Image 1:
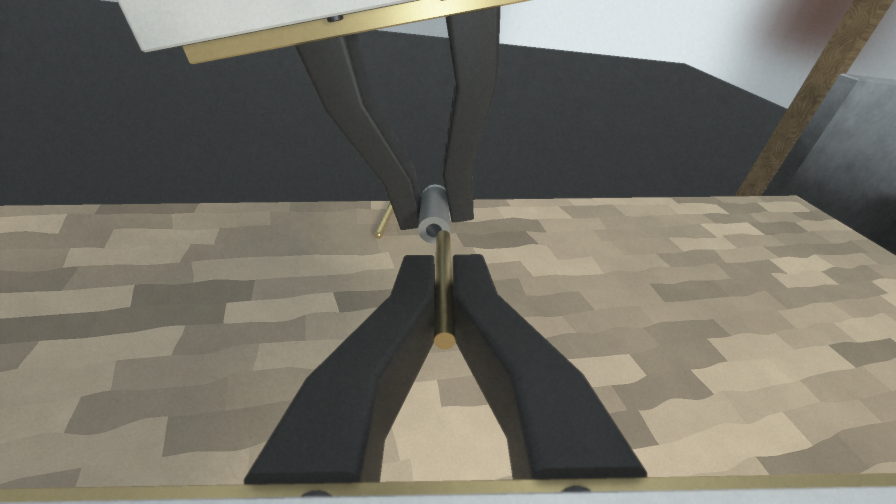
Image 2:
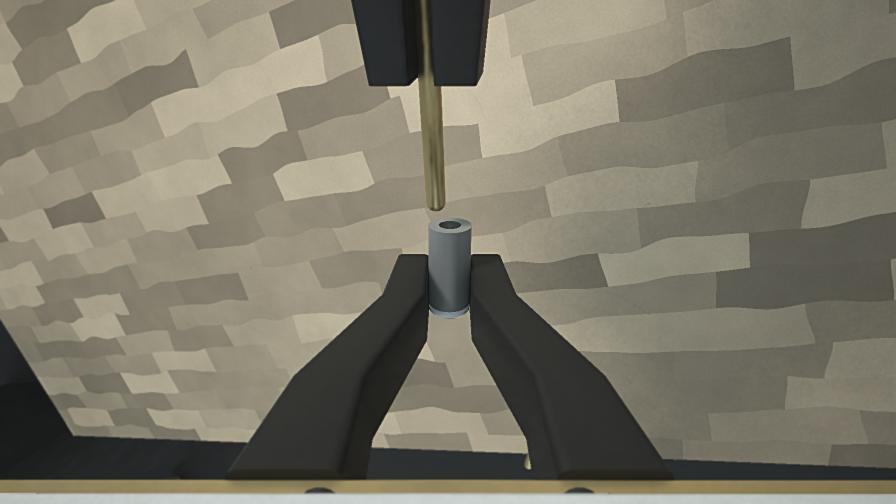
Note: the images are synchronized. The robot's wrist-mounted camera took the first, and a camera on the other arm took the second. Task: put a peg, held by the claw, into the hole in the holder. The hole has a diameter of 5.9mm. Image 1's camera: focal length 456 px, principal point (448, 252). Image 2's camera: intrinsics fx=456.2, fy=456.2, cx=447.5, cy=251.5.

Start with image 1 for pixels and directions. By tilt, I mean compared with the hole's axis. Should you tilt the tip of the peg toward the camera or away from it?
toward

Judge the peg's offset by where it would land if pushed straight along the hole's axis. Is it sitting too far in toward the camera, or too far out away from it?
Too far in toward the camera

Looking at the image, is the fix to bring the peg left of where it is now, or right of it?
The fix is to bring it left.
